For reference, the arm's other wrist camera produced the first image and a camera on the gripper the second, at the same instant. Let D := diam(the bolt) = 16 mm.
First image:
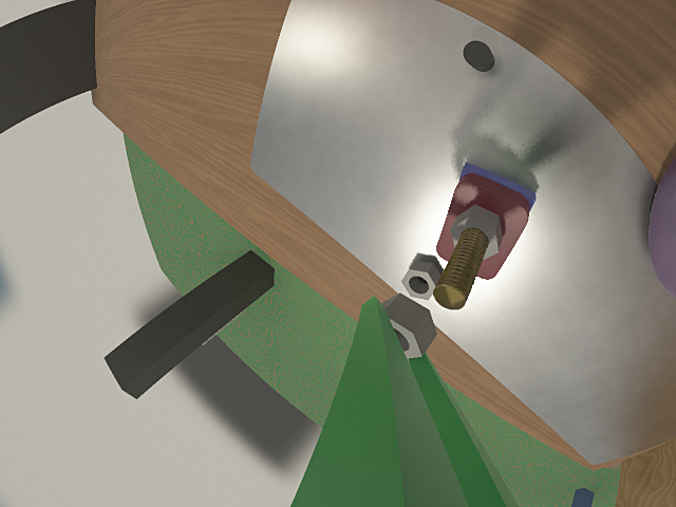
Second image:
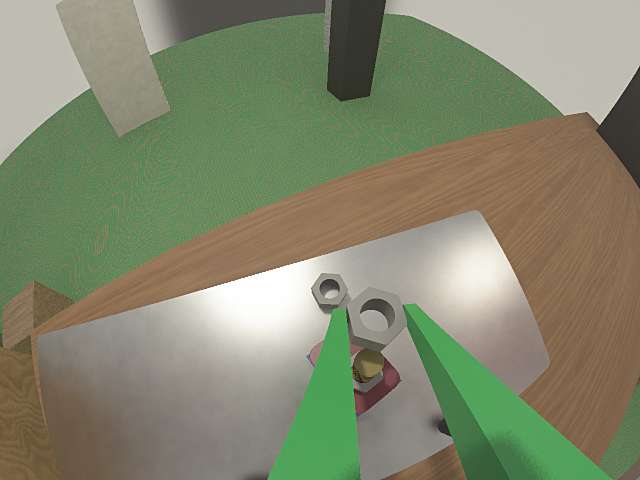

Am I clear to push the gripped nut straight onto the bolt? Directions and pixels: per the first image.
No. Tilt the gripped nut's back end 5 degrees right, pivoting on its leading end. Shift the gripped nut 11 mm right and 13 mm closer to the camera. Then guide it straight on.
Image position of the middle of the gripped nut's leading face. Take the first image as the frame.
(410, 317)
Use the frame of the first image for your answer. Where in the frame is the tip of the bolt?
(448, 298)
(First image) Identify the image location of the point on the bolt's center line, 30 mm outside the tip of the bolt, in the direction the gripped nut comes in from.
(419, 355)
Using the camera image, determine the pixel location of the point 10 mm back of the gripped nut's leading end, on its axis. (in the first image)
(398, 332)
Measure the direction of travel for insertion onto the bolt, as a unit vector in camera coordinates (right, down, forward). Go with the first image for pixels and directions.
[0.57, -0.63, 0.53]
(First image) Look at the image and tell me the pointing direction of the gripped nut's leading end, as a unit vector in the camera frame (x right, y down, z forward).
[0.65, -0.57, 0.50]
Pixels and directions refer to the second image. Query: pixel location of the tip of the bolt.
(369, 361)
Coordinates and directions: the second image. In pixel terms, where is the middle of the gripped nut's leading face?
(372, 324)
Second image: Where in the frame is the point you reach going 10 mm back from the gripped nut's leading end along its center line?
(376, 317)
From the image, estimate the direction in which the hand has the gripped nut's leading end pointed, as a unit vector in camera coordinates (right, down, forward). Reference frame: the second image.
[-0.02, 0.60, 0.80]
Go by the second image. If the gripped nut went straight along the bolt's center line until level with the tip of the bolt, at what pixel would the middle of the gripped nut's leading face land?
(370, 329)
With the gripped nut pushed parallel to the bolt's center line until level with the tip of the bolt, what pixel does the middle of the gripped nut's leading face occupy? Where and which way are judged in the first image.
(418, 302)
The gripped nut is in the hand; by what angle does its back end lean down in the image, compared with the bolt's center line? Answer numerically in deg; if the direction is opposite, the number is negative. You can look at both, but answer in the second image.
-3
